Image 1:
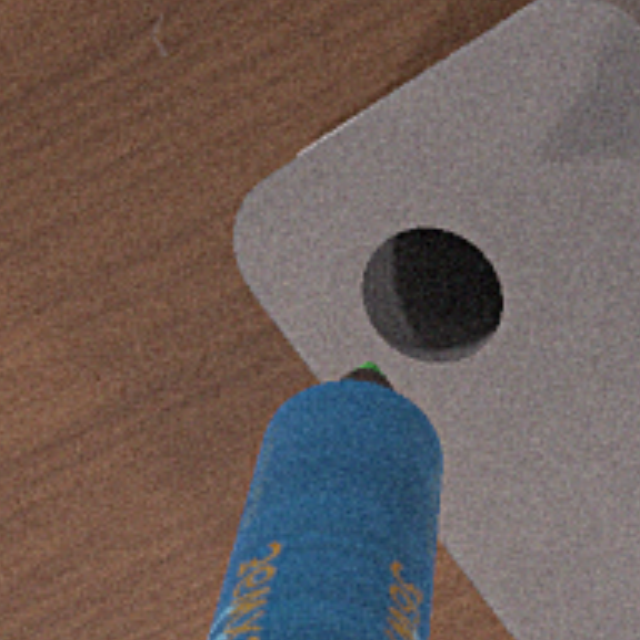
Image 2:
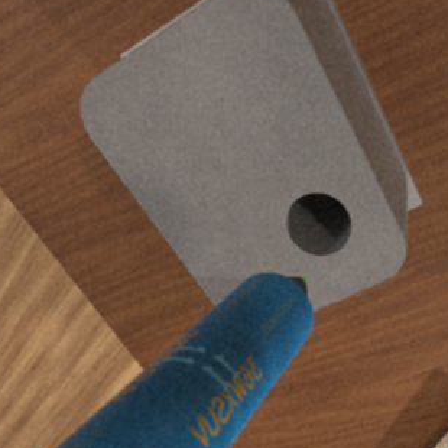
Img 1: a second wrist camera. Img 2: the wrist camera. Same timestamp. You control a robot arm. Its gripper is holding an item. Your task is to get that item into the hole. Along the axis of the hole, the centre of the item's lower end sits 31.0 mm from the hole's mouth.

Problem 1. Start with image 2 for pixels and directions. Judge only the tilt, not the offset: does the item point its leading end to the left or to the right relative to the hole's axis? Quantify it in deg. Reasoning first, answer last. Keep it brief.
Leading end at (303, 280)
50 mm back along its center line: (217, 375)
If it were straight, that would be at (265, 417)
The difference has a component of 57.3 px to the left
At about 5.86 px/mm, that's 57.3 / 5.86 = 9.8 mm
Its rear end leans asin(9.8 / 50) = 11° that way, so its leading end points to the right
=> 11° right
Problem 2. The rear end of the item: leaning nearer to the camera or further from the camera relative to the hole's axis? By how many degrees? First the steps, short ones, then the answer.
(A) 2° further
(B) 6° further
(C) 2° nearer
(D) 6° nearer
Leading end at (303, 280)
50 mm back along its center line: (217, 375)
If it were straight, that would be at (265, 417)
The difference has a component of 22.5 px nearer to the camera
At about 4.34 px/mm, that's 22.5 / 4.34 = 5.2 mm
Its rear end leans asin(5.2 / 50) = 6° that way, so its leading end points further from the camera
=> D
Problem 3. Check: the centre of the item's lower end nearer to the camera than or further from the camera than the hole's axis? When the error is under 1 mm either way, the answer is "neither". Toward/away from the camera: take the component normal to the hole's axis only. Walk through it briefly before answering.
Image 2: leading end at (303, 280), hole at (318, 225)
Image 1: leading end at (369, 368), hole at (432, 296)
Let g be the gap along the axis, d the offset away from image 2's camera, and s the offset to the right in image 2
s ≈ -0.2 mm
In image 2 it looks 12.9 mm out along the axis: 0.42 g + 0.91 d = 12.9
In image 1 it looks 10.6 mm out along the axis: 0.34 g - 0.81 d + 0.48 s = 10.6
Solving: g = 31.1 mm, d = -0.2 mm
=> neither
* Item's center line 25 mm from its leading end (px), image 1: (350, 477)
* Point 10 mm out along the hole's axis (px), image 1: (413, 317)
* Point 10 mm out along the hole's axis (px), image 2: (314, 241)
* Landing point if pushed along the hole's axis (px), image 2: (318, 224)
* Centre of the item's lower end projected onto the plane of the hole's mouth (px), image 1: (434, 297)
